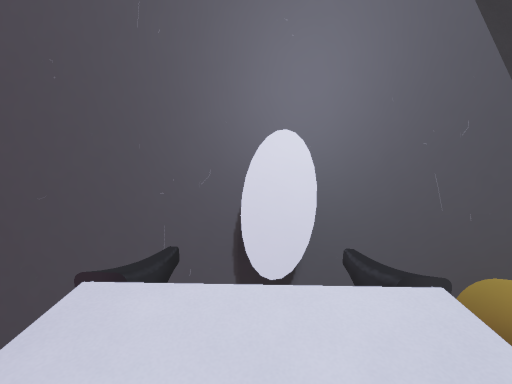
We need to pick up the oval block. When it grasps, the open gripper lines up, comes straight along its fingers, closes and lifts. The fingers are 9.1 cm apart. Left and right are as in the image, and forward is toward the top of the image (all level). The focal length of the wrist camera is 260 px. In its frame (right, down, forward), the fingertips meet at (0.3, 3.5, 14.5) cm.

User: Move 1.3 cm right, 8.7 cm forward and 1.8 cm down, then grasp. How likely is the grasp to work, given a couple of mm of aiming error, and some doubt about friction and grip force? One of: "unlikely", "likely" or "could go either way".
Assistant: unlikely

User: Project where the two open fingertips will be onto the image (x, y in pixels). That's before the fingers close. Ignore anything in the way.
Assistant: (213, 125) and (345, 126)
